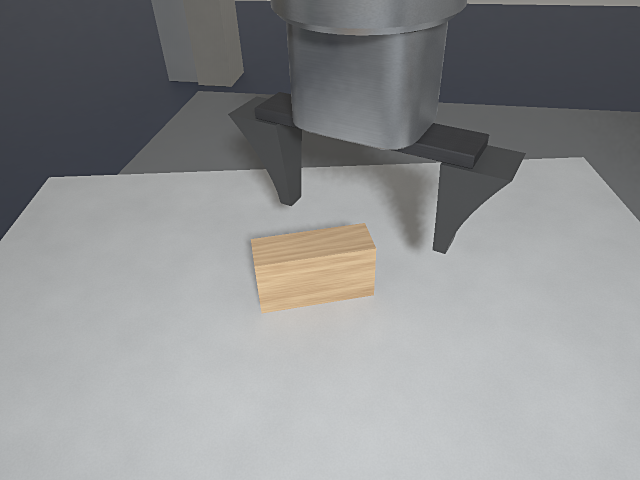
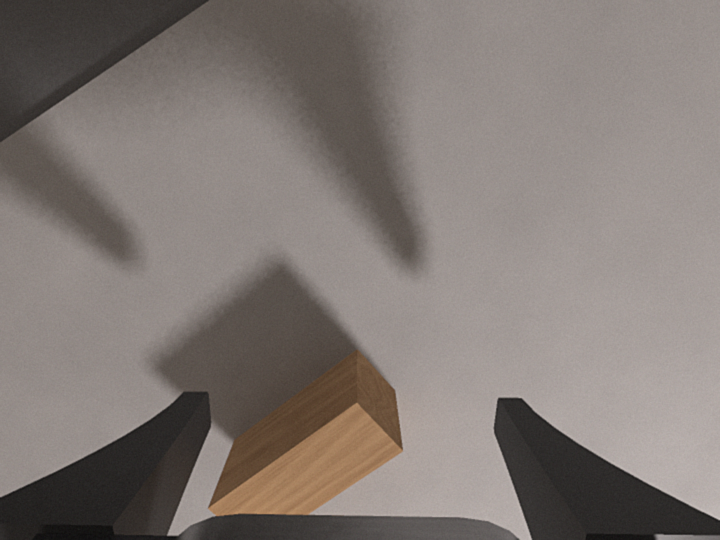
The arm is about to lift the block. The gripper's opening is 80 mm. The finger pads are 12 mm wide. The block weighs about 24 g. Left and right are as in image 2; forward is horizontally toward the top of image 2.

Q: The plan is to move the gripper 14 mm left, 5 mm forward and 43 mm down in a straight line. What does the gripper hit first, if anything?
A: The table
